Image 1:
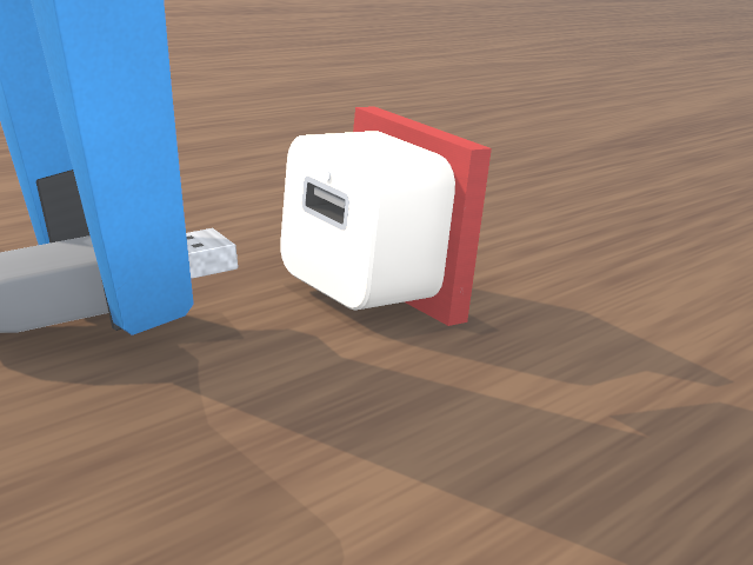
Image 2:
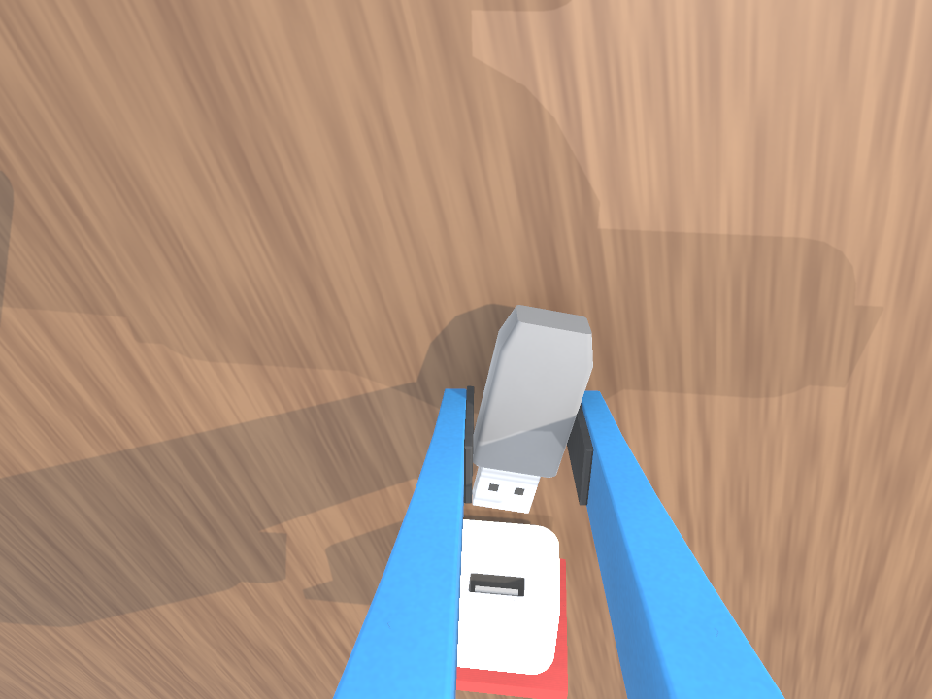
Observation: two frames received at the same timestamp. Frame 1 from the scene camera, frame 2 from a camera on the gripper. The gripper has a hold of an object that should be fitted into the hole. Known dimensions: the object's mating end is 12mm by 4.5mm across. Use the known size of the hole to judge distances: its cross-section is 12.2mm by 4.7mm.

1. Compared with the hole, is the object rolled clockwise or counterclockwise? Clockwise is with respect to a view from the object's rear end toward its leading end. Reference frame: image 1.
counterclockwise
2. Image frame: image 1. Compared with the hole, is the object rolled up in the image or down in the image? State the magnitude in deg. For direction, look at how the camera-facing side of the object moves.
up, 5°
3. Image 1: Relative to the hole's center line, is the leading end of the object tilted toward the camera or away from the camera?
toward
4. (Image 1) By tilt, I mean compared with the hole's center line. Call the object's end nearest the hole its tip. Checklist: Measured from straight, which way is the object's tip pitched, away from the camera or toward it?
The tip is pitched 13° toward the camera.
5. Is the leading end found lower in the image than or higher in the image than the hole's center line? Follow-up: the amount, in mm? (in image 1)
lower, 6 mm
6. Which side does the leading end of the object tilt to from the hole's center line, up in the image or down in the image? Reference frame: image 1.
up
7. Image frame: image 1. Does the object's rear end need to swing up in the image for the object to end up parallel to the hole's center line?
yes
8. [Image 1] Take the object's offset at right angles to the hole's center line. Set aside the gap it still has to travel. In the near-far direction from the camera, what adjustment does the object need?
Move it nearer the camera.
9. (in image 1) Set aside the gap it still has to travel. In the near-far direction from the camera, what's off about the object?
It's too far from the camera.
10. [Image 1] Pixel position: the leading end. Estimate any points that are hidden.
(225, 247)
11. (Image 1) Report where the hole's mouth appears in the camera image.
(325, 202)
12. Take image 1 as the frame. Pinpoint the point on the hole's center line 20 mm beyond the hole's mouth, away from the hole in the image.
(229, 212)
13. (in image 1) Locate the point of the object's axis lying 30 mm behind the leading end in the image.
(51, 282)
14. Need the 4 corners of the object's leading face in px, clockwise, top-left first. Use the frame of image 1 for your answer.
(213, 227), (236, 243), (238, 269), (216, 251)
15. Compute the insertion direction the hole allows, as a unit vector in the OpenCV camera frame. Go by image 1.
[0.79, -0.13, 0.60]
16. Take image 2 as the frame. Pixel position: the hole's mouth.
(496, 584)
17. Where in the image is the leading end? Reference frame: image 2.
(500, 502)
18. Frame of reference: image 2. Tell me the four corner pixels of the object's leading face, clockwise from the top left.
(472, 490), (527, 499), (528, 514), (471, 505)
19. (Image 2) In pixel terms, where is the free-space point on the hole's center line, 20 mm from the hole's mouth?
(497, 528)
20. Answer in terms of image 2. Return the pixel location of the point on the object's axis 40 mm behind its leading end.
(548, 337)
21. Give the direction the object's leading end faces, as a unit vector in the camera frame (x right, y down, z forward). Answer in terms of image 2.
[-0.19, 0.85, 0.49]
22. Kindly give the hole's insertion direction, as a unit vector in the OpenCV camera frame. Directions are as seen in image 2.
[0.02, 0.80, 0.60]
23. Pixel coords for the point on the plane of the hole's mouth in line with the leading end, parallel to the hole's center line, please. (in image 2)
(498, 559)
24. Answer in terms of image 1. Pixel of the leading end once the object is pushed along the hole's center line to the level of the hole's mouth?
(322, 235)
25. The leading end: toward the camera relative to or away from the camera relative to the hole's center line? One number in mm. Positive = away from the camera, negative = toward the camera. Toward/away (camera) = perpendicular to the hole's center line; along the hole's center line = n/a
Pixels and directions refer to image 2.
6
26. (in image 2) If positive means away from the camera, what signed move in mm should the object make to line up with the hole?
-6 mm
